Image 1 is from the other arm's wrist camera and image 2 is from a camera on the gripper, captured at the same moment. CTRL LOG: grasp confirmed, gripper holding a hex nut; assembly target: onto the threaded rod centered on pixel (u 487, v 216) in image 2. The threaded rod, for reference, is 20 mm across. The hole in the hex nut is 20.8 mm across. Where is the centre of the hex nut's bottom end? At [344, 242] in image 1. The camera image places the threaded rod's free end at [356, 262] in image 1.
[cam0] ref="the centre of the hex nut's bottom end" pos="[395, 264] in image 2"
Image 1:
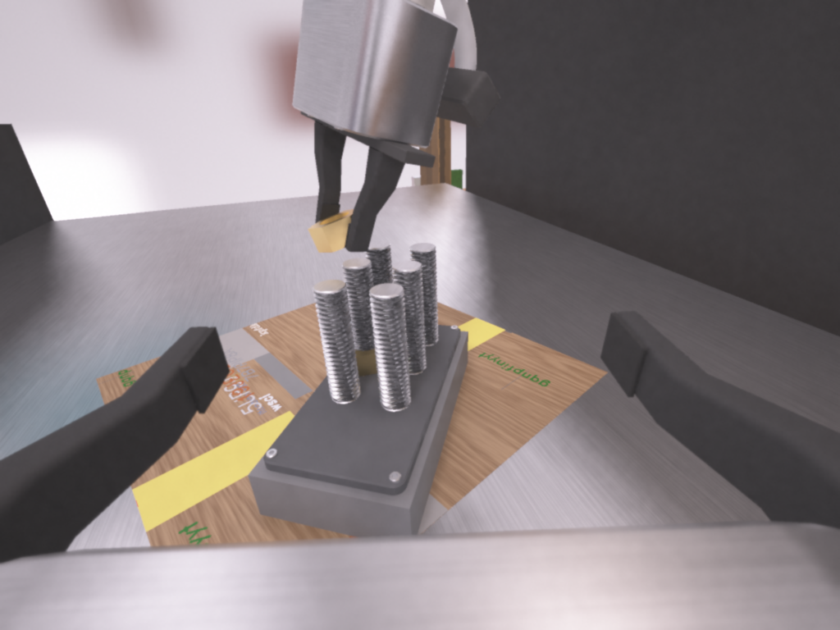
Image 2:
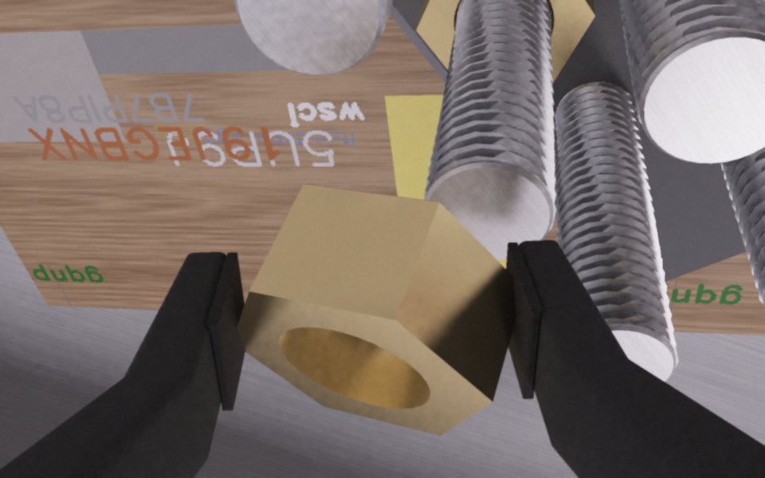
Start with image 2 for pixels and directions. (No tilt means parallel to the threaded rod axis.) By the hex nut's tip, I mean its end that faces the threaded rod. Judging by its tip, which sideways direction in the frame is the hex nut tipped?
Right
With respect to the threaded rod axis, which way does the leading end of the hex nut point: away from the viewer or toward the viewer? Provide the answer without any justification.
Toward
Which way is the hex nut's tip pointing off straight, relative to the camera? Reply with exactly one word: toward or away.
toward
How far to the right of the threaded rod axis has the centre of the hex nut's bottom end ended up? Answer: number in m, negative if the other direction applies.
-0.0122
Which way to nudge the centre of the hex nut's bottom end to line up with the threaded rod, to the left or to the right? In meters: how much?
Right, 0.0122 m
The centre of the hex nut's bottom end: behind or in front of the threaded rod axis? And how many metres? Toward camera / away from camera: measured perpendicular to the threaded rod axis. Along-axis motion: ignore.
Behind, 0.0016 m
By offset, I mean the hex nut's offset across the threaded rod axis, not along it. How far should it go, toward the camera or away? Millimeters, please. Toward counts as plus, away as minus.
+1.6 mm
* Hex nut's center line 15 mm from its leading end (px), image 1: [335, 221]
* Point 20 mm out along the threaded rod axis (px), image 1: [353, 232]
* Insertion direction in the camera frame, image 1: [0.04, 0.89, 0.45]
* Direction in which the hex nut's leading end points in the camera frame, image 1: [0.33, 0.85, 0.41]
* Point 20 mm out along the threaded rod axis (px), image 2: [479, 316]
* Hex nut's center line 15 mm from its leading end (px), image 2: [358, 356]
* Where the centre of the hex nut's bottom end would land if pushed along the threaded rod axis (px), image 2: [405, 213]
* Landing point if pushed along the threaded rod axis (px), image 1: [346, 258]
